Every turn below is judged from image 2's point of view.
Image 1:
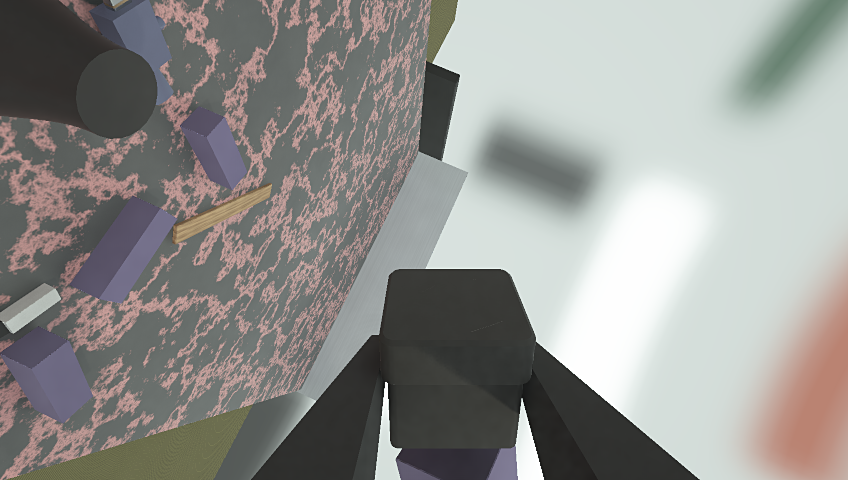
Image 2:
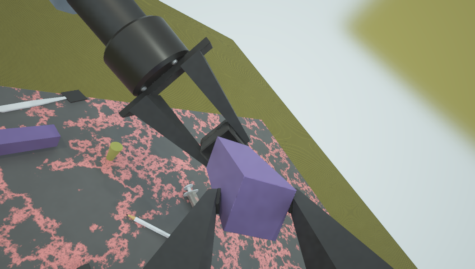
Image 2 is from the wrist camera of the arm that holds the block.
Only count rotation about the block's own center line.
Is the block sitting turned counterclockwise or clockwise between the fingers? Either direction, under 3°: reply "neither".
Clockwise

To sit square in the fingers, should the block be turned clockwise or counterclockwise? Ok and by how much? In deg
21° counterclockwise
